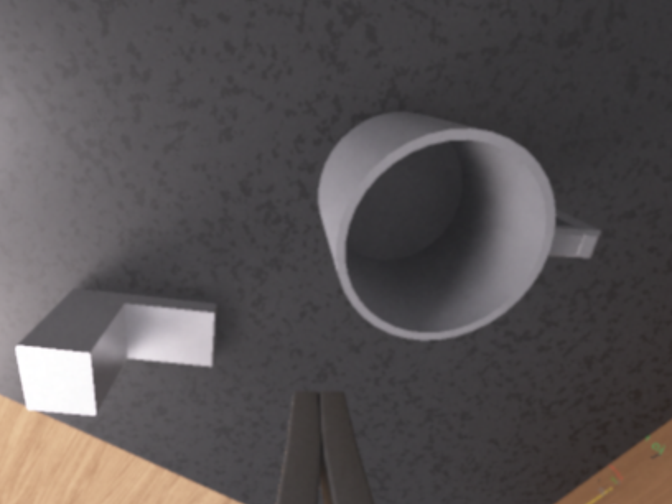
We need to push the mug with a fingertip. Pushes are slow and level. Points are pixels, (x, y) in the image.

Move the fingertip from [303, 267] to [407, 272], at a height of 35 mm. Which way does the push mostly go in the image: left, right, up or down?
right

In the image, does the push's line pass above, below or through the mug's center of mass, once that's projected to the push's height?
Below it

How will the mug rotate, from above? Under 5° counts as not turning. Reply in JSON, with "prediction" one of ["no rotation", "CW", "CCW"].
{"prediction": "CCW"}
